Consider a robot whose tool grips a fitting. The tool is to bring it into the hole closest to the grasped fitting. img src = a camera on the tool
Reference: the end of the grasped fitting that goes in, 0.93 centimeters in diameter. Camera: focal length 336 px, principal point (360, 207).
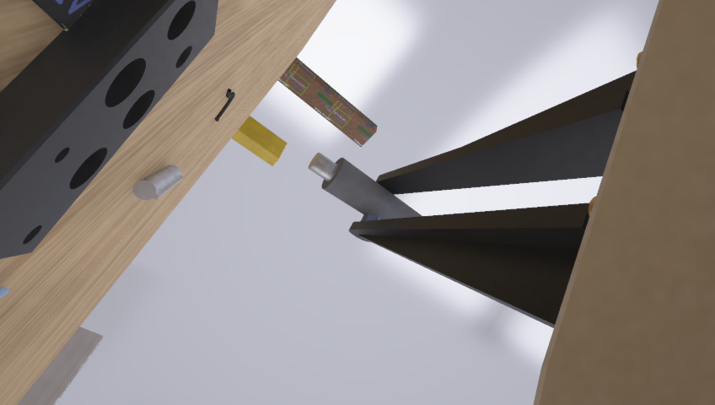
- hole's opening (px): (183, 57)
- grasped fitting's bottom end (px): (313, 160)
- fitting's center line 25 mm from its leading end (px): (355, 188)
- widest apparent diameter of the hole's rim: 27 px
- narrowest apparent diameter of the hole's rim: 8 px
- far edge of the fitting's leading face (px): (312, 159)
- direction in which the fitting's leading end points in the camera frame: [-0.78, -0.51, -0.37]
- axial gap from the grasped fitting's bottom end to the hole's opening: 65 mm
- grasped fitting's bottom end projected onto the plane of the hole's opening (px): (179, 62)
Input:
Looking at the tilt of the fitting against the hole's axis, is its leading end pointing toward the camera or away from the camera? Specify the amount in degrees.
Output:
1 deg toward
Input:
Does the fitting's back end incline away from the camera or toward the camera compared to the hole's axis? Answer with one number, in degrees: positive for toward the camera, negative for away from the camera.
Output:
-1
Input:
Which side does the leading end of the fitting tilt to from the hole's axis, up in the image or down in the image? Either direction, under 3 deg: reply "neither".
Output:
neither
